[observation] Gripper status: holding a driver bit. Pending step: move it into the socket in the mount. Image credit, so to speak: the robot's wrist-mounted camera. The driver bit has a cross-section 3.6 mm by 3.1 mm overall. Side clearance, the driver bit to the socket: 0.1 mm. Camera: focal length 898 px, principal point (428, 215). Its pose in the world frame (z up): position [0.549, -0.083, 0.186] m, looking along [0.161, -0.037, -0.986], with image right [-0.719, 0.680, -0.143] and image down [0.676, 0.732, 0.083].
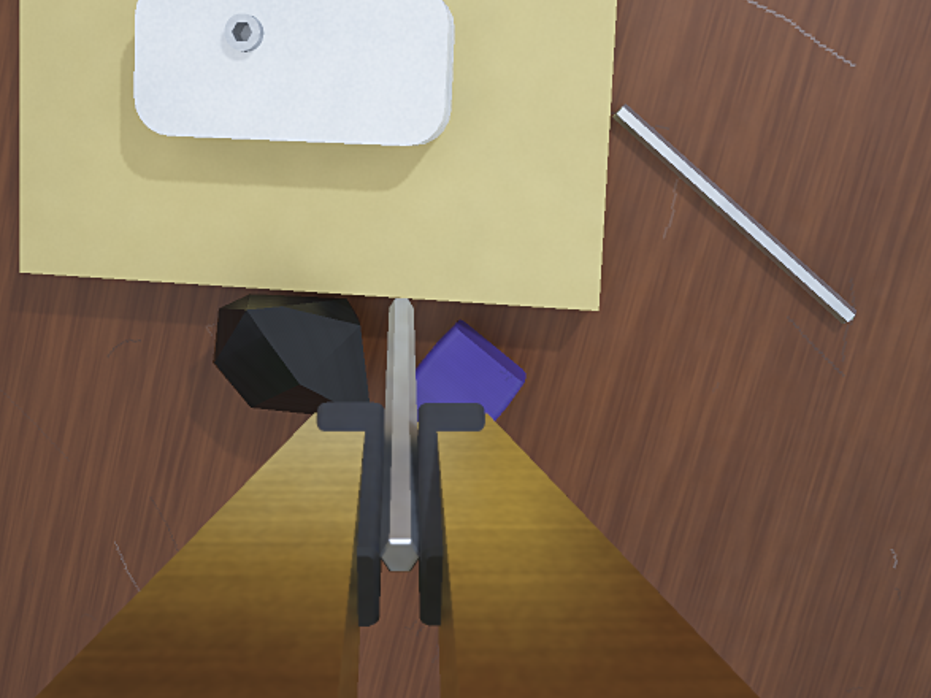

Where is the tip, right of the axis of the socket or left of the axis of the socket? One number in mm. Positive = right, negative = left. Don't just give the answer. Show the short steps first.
Tip at (401, 307), socket at (242, 31)
Gap along the axis ≈ 26.7 mm
Pushed straight in, it lands at (427, 279)
Its miss has a component of 183.5 px right
Scale that way ≈ 5.53 px/mm
Offset = 183.5 / 5.53 = 33.2 mm
=> 33.2
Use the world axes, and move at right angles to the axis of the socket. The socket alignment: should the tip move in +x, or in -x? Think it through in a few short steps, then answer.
Move right ≈ -33.2 mm, along [-0.73, 0.69, 0.00]
Move down in the image ≈ -43.5 mm, along [0.69, 0.73, 0.00]
x: -33.2 × -0.73 + -43.5 × 0.69 = -5.8 mm
=> -x
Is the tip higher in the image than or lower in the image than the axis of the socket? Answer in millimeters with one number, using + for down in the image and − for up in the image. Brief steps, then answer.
Tip at (401, 307), socket at (242, 31)
Gap along the axis ≈ 26.7 mm
Pushed straight in, it lands at (427, 279)
Its miss has a component of 247.4 px down in the image
Scale that way ≈ 5.69 px/mm
Offset = 247.4 / 5.69 = 43.5 mm
=> 43.5
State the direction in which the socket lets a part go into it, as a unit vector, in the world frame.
[0.00, 0.00, -1.00]
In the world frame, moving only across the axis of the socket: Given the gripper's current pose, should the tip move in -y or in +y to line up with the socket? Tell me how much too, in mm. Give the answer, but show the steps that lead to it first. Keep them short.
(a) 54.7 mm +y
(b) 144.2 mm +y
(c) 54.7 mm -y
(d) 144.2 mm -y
Move right ≈ -33.2 mm, along [-0.73, 0.69, 0.00]
Move down in the image ≈ -43.5 mm, along [0.69, 0.73, 0.00]
y: -33.2 × 0.69 + -43.5 × 0.73 = -54.7 mm
=> c
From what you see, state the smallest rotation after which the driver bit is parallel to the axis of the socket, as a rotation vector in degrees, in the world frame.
[14, 0, 0]
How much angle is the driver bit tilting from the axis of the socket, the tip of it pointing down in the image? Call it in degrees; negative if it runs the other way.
-10
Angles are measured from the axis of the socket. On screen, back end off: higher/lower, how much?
Lower, 10°
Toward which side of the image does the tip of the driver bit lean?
Left
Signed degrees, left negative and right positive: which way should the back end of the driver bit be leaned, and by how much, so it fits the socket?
-10°
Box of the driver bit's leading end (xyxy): [389, 297, 412, 317]
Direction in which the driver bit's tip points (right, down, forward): [-0.03, -0.26, 0.97]
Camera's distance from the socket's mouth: 16.5 cm
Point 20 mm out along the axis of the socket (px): (197, 16)
